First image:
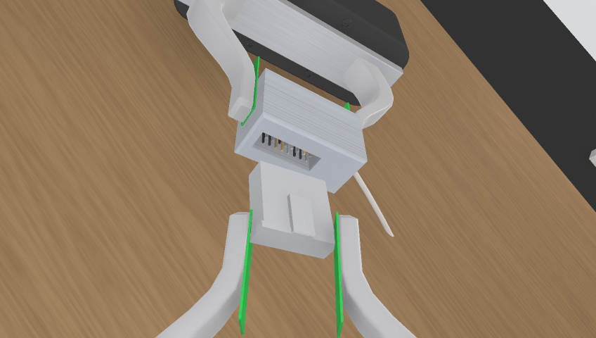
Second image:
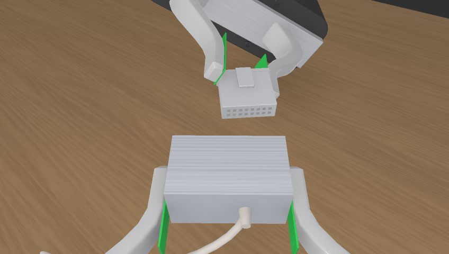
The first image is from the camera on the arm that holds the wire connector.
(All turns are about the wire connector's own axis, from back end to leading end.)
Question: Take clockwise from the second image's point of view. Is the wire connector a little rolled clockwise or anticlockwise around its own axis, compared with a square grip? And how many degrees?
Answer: anticlockwise, 30°

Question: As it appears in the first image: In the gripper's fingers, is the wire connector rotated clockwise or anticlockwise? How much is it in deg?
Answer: clockwise, 30°

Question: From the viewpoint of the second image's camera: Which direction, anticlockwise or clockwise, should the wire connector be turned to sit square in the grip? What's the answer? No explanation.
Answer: clockwise

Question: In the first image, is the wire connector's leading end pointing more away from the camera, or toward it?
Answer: away

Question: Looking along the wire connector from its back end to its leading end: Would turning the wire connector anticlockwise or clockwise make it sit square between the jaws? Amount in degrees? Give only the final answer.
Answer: anticlockwise, 30°
